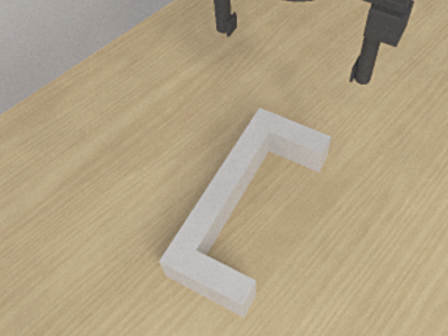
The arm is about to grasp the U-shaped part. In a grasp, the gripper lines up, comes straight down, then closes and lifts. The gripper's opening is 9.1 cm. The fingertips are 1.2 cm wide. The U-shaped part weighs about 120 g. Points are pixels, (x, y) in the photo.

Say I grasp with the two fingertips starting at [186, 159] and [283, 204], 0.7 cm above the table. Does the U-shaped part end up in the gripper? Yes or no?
Yes
